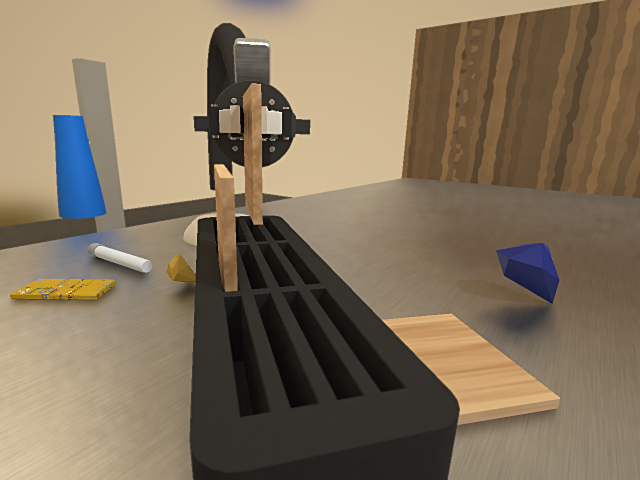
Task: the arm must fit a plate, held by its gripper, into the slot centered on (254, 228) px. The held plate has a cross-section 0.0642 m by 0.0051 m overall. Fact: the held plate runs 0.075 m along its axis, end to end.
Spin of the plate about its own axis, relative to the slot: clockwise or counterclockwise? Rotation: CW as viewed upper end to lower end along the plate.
clockwise
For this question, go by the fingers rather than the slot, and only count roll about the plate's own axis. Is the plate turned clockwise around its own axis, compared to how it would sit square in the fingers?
no
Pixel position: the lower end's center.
(253, 213)
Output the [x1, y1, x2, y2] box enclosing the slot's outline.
[244, 217, 267, 241]
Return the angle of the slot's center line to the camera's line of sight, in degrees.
76
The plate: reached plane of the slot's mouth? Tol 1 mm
no
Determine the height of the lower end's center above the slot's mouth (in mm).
11.1
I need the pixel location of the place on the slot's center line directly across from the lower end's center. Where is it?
(254, 212)
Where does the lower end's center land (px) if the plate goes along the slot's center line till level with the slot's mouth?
(253, 230)
